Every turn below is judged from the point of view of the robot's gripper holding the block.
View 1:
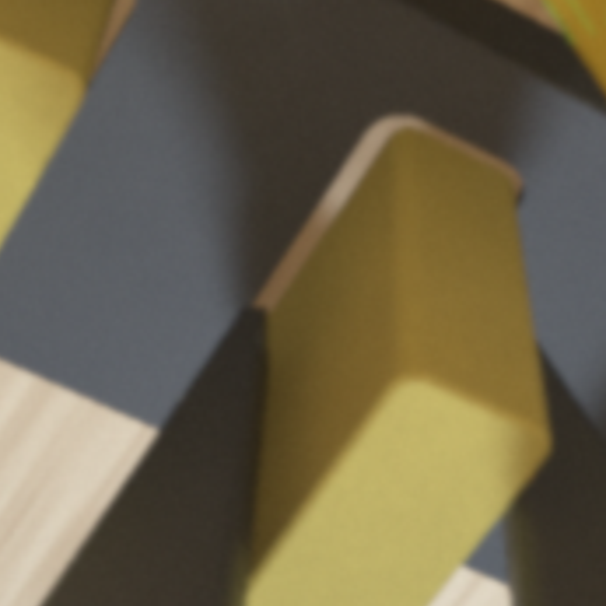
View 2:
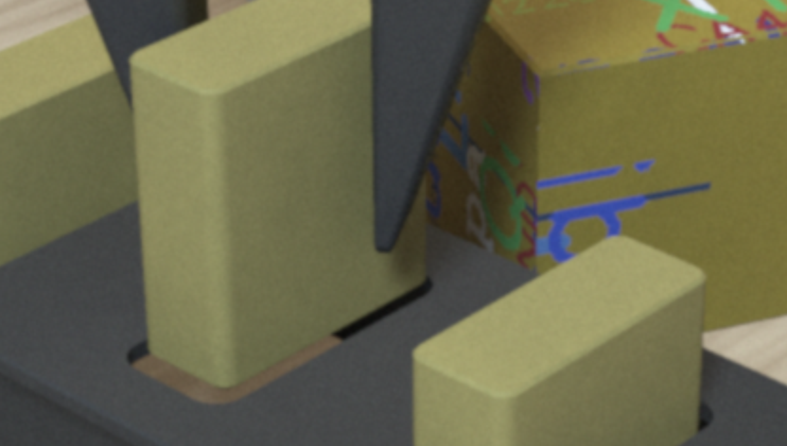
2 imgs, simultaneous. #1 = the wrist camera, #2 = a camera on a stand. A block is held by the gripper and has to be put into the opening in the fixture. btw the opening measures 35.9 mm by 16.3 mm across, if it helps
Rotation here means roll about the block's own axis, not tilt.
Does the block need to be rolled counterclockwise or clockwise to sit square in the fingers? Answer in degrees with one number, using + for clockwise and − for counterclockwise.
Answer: -30
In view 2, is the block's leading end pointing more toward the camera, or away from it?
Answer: Away
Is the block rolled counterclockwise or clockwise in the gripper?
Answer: Clockwise
